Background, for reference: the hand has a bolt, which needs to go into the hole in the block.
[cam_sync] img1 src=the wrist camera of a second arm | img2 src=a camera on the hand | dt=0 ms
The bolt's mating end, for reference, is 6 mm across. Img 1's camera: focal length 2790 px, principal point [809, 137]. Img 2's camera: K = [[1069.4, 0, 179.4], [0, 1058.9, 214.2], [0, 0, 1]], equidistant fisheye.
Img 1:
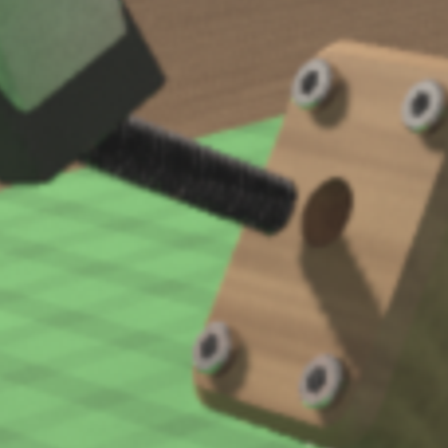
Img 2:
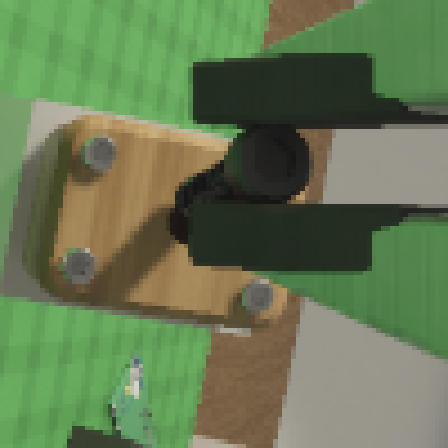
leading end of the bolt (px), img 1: [280, 208]
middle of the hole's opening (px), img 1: [326, 212]
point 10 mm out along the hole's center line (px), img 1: [247, 177]
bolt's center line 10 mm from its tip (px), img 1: [191, 173]
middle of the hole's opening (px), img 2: [191, 222]
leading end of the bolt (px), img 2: [193, 198]
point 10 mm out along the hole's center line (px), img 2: [210, 225]
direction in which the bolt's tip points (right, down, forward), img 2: [-0.23, 0.10, 0.97]
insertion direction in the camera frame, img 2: [-0.24, -0.03, 0.97]
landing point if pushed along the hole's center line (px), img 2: [189, 198]
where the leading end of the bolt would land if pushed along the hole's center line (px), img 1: [300, 216]
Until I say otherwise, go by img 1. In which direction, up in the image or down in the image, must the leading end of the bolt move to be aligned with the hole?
up
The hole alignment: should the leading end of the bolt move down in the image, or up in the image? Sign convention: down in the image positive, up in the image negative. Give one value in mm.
-1.4
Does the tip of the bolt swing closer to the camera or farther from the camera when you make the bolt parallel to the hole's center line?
farther
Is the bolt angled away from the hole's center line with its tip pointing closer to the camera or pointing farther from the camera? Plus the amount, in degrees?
7.1° closer
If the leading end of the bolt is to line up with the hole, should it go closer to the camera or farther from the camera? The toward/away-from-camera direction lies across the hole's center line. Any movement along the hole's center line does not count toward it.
closer
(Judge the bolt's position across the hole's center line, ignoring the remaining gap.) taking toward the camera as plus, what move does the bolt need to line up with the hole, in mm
+3.3 mm
